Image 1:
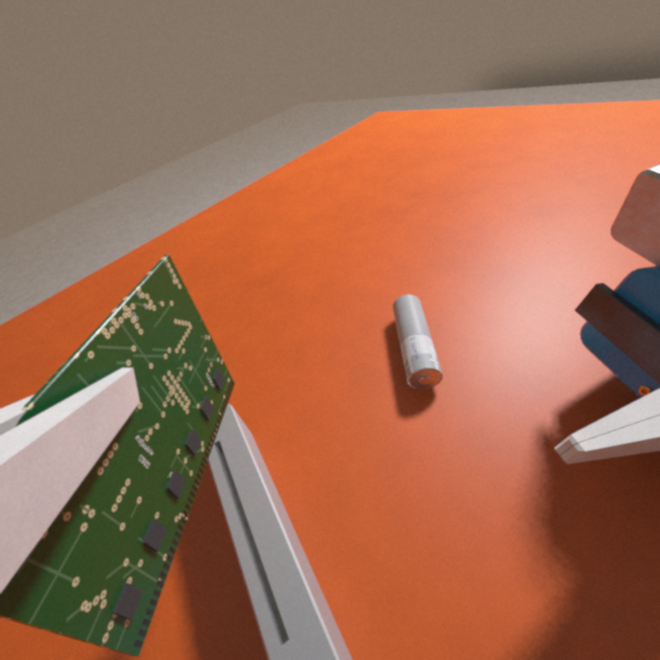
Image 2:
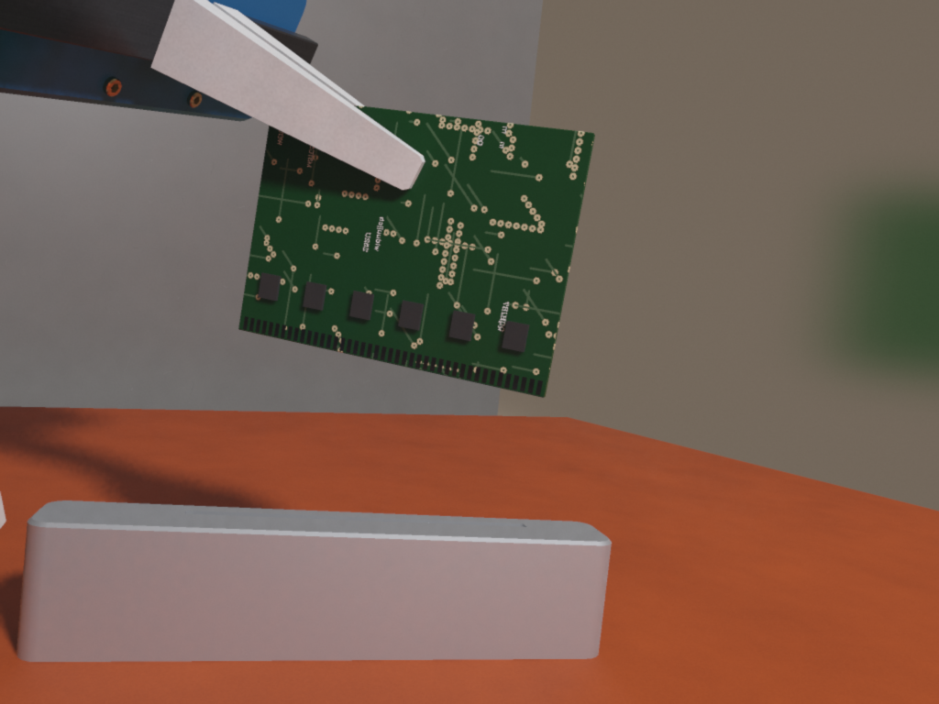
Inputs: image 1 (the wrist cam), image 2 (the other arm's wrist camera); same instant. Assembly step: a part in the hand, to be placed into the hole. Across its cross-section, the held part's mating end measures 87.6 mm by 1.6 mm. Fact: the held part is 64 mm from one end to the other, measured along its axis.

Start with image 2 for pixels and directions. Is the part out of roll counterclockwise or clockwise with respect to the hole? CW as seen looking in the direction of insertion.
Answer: clockwise

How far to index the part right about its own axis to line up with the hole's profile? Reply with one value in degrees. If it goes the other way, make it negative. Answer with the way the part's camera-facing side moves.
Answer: 32.2

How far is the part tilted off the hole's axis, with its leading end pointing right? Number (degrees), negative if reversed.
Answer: -3.7

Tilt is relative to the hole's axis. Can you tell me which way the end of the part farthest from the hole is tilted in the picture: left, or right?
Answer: Right

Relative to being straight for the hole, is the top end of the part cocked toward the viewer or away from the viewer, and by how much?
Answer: Toward the viewer, 3.4°
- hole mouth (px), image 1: (243, 520)
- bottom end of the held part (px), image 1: (199, 480)
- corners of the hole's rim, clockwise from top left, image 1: (214, 444), (219, 441), (288, 637), (280, 643)
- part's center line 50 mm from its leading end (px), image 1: (118, 384)
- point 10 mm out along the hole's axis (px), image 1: (234, 512)
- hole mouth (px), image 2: (364, 519)
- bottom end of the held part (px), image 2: (382, 361)
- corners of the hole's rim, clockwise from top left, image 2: (189, 510), (520, 523), (524, 526), (187, 513)
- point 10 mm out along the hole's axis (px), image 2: (368, 481)
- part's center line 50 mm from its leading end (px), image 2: (415, 168)
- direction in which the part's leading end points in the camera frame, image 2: [-0.18, 0.98, 0.10]
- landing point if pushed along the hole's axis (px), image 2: (366, 519)
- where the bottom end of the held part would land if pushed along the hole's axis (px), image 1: (243, 519)
